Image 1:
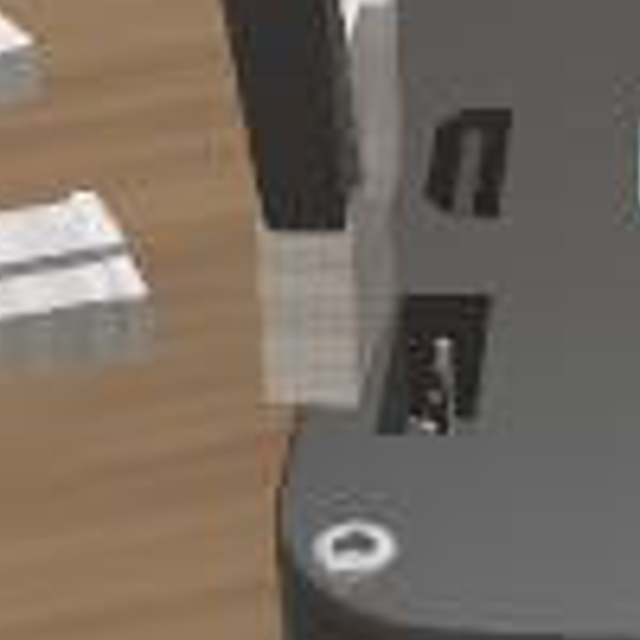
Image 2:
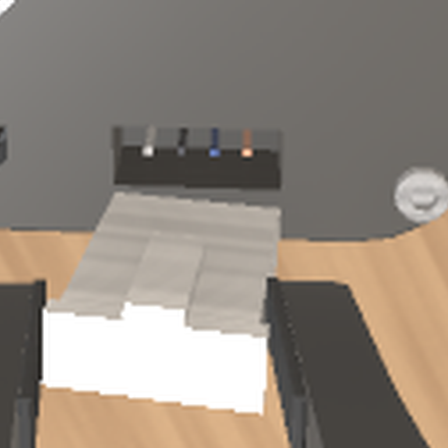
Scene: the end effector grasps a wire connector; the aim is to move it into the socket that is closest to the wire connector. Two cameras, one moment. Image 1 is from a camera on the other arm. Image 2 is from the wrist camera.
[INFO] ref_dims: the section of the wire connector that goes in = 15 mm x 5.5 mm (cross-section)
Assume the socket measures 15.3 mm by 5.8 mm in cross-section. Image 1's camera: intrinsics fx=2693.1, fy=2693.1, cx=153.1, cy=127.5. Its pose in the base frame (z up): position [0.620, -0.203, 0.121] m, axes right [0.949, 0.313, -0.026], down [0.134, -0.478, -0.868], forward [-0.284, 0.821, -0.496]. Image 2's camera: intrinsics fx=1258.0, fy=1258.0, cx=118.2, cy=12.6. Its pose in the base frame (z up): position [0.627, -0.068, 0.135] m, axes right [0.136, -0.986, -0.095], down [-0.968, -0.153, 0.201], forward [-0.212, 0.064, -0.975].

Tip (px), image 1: [331, 348]
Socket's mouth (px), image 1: [435, 362]
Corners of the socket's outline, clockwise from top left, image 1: [401, 294], [492, 295], [473, 437], [374, 435]
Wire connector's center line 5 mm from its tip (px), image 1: [329, 275]
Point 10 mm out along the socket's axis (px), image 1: [427, 223]
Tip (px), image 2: [196, 227]
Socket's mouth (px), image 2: [197, 158]
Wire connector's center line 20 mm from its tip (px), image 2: [160, 335]
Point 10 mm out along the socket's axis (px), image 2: [193, 204]
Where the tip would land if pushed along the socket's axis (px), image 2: [196, 222]
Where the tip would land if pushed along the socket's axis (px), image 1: [332, 360]

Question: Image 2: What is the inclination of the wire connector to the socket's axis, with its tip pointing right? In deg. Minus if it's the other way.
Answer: +6

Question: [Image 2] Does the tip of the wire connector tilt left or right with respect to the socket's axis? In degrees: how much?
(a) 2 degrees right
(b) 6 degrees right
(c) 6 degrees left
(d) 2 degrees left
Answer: b

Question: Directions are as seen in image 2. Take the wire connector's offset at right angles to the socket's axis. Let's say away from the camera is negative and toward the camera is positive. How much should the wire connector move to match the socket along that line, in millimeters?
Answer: +6 mm

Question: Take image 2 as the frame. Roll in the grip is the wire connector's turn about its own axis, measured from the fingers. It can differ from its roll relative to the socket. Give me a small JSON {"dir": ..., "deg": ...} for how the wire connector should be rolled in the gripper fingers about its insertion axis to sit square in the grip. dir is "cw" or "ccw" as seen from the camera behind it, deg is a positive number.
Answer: {"dir": "ccw", "deg": 2}

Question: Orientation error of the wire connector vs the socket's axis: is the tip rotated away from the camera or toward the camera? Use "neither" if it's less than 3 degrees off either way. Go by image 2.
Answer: neither

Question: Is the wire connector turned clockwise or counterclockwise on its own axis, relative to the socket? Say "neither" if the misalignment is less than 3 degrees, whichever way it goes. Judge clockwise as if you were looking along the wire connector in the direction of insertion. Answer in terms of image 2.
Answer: neither

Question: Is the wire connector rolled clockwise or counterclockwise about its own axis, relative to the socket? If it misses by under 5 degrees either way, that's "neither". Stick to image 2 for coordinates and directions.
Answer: neither
